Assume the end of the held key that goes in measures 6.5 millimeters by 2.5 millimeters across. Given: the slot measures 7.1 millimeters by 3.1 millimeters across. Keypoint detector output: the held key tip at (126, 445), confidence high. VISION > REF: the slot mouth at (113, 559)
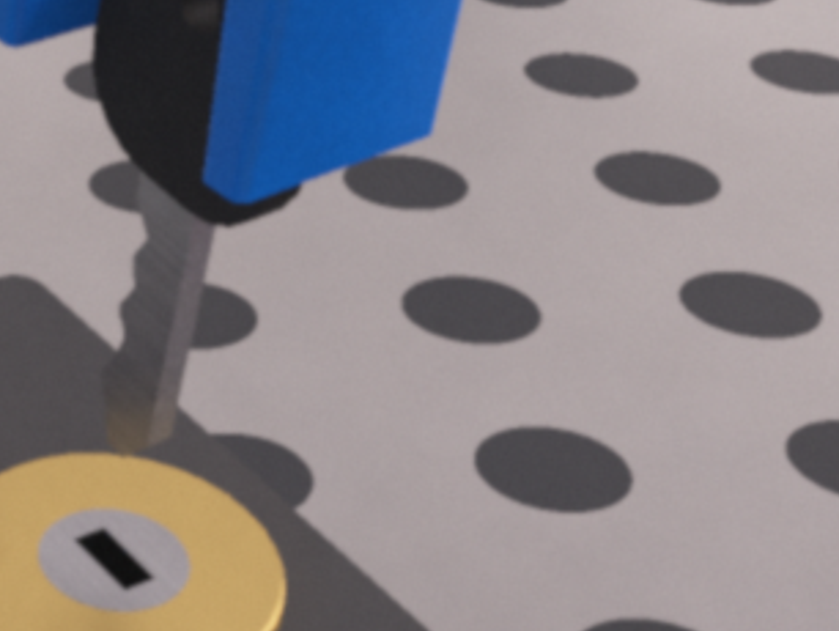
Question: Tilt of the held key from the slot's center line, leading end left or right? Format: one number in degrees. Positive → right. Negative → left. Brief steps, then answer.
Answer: Leading end at (126, 445)
30 mm back along its center line: (189, 141)
If it were straight, that would be at (163, 118)
The difference has a component of 27.5 px right
At about 13.39 px/mm, that's 27.5 / 13.39 = 2.1 mm
Its rear end leans asin(2.1 / 30) = 4° that way, so its leading end points left
Final answer: -4
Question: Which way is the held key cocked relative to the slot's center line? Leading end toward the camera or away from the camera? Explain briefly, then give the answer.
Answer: If it were straight, the held key would be seen about 53° from end-on
It's seen about 48° from end-on
Its rear end leans 53 - 48 = 5° toward the camera, so its leading end points away from the camera
Final answer: Away
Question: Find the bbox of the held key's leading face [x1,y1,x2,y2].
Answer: [106, 432, 146, 458]
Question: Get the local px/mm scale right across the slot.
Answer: 12.3
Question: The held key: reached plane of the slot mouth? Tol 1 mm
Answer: No
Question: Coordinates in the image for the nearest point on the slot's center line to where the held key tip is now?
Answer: (126, 445)
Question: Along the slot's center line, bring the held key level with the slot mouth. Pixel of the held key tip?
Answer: (113, 559)
